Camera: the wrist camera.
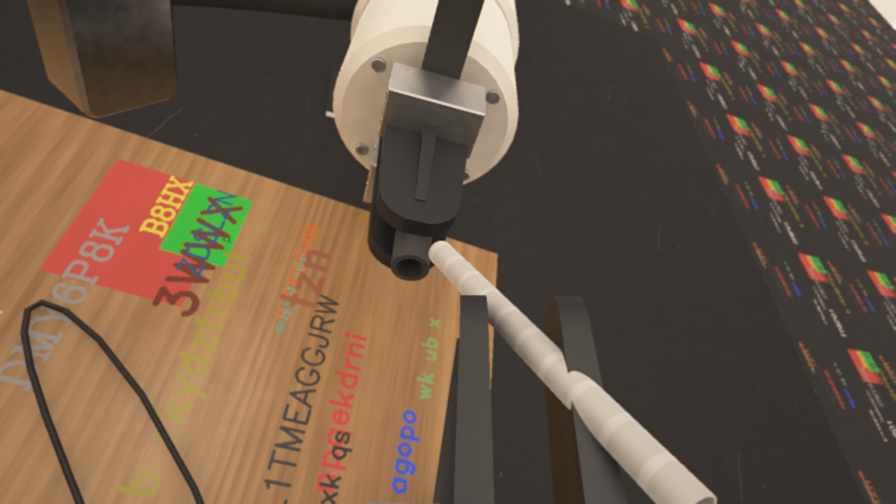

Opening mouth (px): x=409, y=268
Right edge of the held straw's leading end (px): x=450, y=251
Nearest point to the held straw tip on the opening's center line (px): x=409, y=273
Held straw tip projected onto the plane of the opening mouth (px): x=440, y=246

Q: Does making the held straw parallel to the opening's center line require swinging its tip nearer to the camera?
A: Yes

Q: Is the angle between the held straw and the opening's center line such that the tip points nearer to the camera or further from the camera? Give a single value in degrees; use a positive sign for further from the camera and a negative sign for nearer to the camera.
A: 21.9

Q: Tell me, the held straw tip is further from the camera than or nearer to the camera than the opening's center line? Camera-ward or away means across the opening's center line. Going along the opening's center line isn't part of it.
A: Nearer

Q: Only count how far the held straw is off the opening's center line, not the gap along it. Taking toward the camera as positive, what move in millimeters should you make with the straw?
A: -9.1 mm

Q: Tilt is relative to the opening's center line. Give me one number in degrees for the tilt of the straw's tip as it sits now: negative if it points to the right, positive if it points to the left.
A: +24.6°

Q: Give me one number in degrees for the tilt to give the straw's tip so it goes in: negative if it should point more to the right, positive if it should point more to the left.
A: -24.6°

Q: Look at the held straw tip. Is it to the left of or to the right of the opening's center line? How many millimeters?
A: Right, 7.1 mm
